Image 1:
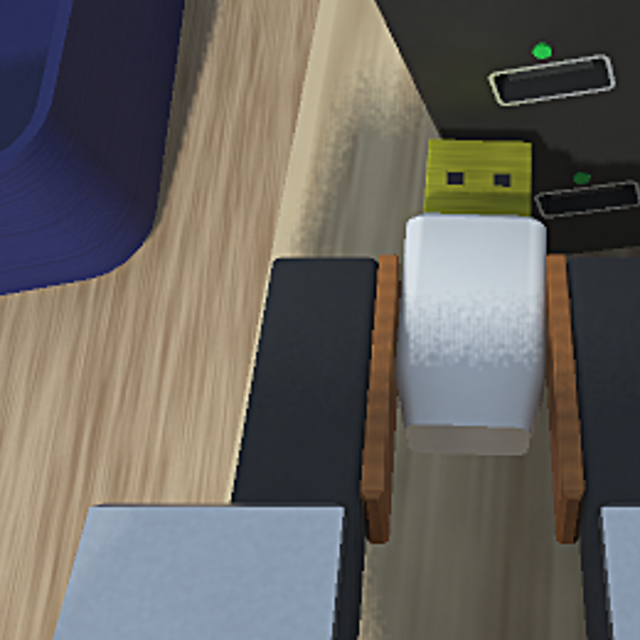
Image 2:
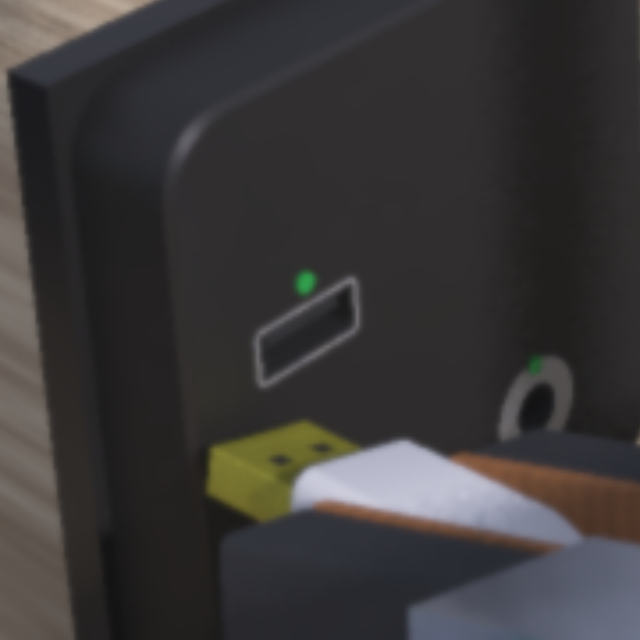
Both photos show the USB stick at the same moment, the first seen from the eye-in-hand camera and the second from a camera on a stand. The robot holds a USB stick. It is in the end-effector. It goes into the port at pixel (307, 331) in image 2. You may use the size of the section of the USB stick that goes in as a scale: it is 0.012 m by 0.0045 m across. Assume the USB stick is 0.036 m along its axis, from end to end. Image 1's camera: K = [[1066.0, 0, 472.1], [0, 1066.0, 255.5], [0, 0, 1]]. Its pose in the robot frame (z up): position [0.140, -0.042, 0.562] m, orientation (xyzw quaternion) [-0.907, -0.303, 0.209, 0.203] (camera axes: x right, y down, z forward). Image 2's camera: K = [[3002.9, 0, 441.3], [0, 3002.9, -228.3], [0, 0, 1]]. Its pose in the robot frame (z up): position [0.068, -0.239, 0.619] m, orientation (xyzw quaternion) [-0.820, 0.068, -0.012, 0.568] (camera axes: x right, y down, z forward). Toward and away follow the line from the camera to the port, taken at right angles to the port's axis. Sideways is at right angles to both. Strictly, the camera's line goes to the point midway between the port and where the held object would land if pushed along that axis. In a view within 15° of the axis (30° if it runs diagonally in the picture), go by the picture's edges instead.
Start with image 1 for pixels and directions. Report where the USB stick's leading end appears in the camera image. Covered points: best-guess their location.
[480, 150]
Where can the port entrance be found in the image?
[552, 81]
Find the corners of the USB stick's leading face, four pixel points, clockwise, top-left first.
[428, 137], [532, 140], [530, 163], [430, 160]
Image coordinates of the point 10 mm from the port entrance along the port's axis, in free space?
[554, 153]
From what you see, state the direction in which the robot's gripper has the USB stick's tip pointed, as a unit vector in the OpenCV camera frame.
[0.04, -0.85, 0.52]
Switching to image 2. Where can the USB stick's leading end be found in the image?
[256, 456]
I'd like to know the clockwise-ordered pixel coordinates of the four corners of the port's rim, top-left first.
[257, 336], [352, 280], [356, 326], [262, 384]
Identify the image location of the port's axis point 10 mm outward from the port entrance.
[384, 366]
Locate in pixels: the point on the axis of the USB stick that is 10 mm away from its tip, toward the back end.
[331, 494]
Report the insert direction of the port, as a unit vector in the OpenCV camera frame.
[-0.74, -0.20, 0.65]
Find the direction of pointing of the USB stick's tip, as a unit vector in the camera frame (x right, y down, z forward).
[-0.72, -0.19, 0.67]
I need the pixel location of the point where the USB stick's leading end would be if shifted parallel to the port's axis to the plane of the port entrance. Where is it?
[236, 446]
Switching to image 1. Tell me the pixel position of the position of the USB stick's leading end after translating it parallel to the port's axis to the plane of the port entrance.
[480, 133]
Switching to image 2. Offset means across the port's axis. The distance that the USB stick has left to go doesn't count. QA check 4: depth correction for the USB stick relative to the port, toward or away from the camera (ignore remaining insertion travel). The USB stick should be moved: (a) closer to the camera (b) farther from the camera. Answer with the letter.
b
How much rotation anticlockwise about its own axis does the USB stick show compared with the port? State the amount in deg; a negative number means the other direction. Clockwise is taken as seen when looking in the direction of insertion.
-15
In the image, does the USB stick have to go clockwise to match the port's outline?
No.
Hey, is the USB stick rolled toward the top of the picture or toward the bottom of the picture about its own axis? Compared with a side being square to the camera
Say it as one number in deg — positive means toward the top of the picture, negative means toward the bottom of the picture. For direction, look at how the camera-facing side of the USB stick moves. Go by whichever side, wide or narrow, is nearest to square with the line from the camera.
-30
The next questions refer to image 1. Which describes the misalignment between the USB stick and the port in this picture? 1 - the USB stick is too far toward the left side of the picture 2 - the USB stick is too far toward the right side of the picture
1
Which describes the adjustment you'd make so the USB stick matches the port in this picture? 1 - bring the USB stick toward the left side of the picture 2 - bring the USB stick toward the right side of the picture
2
